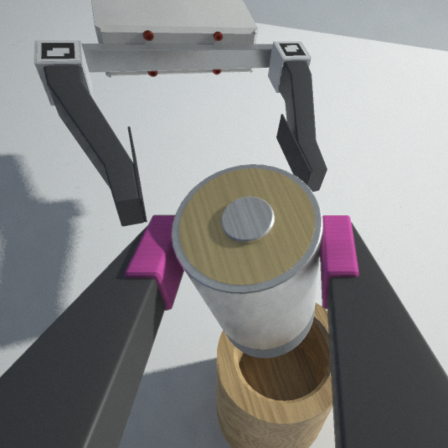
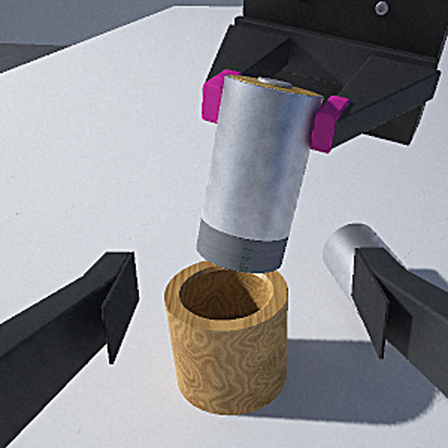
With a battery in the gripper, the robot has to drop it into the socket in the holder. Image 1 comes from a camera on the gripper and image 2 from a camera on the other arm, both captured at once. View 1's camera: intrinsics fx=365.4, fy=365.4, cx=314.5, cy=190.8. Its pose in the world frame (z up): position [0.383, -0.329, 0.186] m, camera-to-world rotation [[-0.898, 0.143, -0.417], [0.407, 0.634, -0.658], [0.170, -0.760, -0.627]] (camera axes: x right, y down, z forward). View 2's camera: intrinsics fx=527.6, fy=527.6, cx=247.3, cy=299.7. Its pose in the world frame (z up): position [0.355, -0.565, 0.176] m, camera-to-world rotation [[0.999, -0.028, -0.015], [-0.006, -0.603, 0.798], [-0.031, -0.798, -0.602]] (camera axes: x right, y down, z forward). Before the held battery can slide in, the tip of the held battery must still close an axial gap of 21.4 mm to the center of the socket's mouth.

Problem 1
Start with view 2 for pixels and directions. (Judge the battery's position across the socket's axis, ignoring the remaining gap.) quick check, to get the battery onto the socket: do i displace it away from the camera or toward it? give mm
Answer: away from the camera, 7.1 mm
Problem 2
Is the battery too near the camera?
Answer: Yes
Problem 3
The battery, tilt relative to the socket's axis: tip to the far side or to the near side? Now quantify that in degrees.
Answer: 10° to the near side
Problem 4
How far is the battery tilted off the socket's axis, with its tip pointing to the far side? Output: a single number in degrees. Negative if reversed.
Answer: -10
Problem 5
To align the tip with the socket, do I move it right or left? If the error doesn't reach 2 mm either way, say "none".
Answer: left
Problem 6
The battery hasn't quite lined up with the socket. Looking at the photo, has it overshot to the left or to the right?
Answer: It has overshot to the right.
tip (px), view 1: (268, 308)
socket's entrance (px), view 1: (284, 349)
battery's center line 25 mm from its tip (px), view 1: (262, 282)
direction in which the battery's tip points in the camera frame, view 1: [-0.03, 0.58, 0.81]
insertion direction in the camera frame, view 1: [-0.17, 0.76, 0.63]
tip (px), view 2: (239, 255)
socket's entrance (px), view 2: (226, 290)
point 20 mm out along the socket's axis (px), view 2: (223, 249)
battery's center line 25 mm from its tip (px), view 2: (252, 191)
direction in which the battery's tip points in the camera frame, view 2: [-0.20, 0.88, 0.44]
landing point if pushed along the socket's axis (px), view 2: (241, 300)
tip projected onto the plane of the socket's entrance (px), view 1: (263, 338)
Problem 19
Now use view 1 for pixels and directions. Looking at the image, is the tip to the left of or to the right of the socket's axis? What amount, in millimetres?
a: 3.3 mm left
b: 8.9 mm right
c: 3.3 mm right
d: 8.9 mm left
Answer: d
